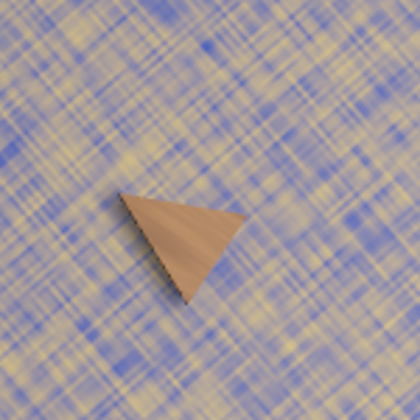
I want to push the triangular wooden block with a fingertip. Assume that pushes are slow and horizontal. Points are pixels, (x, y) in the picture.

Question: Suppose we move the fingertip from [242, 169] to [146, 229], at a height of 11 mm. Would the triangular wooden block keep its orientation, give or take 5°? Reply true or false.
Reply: false
